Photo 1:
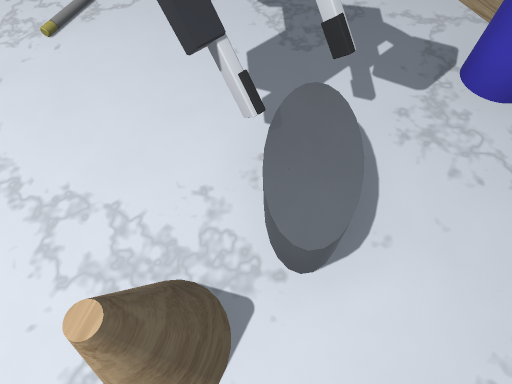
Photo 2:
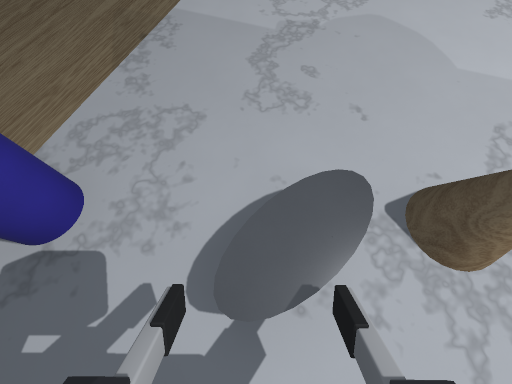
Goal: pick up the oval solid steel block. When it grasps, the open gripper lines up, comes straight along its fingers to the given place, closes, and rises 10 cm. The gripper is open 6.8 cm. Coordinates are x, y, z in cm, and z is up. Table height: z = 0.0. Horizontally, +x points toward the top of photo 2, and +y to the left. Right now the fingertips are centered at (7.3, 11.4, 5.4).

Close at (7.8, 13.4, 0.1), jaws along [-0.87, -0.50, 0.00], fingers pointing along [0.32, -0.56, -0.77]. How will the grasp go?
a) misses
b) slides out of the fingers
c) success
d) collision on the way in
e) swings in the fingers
d
